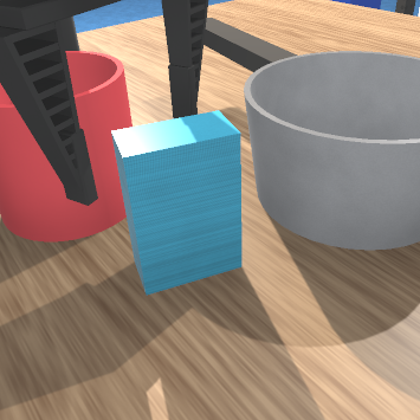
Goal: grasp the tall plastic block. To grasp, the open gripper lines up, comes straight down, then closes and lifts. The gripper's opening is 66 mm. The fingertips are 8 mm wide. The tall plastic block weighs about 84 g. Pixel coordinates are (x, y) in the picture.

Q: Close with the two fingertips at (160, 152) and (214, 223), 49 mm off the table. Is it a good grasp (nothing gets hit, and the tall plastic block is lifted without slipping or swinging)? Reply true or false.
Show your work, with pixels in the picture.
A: Way in: clear.
The fingers overlap it by 26 mm from their tips.
Width at the pads: 25 mm
Once gripped, the pads press on it head-on.
Weight: about 84 g
Center of mass: (181, 204), 2 mm horizontally from the middle of where it's gripped
The pads can hold that.
Answer: true
